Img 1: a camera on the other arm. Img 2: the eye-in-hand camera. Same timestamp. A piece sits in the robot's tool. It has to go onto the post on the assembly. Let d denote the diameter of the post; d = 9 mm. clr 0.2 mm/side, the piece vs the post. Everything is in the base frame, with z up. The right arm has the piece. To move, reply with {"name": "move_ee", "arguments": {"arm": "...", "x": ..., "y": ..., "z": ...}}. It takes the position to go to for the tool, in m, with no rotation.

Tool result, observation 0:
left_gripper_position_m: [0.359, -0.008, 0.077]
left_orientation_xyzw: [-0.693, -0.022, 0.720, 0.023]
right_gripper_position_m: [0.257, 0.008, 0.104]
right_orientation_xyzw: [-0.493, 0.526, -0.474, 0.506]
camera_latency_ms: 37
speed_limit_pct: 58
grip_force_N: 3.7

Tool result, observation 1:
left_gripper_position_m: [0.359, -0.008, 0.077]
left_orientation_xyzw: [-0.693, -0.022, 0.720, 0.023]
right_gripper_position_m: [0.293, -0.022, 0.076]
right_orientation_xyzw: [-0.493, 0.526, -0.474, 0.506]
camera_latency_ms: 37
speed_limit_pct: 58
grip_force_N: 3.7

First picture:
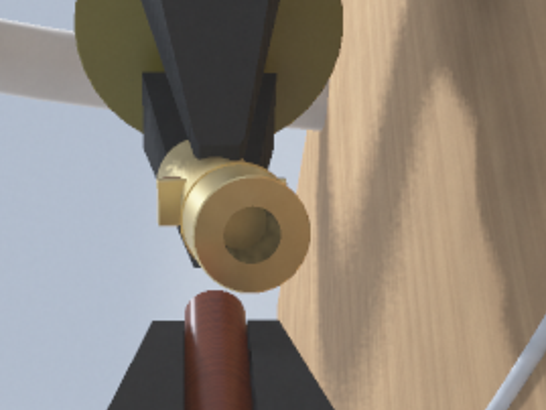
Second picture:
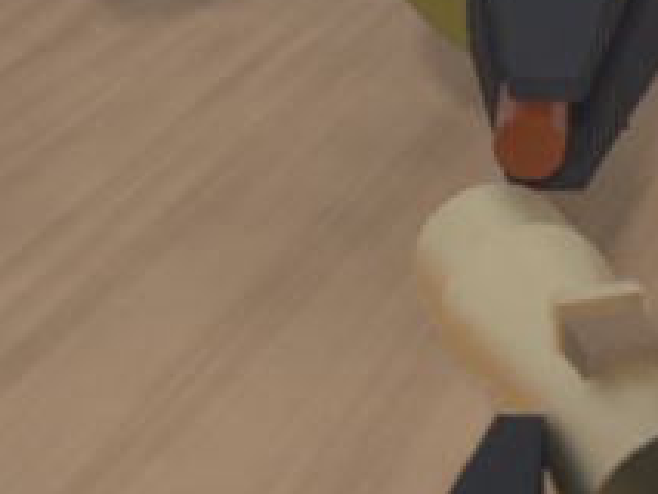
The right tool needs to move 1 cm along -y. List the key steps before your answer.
Now at [0.293, -0.022, 0.076]
Move by [0.000, -0.010, 0.000]
x: 0.293 + 0.000 = 0.293
y: -0.022 - 0.010 = -0.032
z: 0.076 + 0.000 = 0.076
Answer: {"name": "move_ee", "arguments": {"arm": "right", "x": 0.293, "y": -0.032, "z": 0.076}}
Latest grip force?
3.7 N
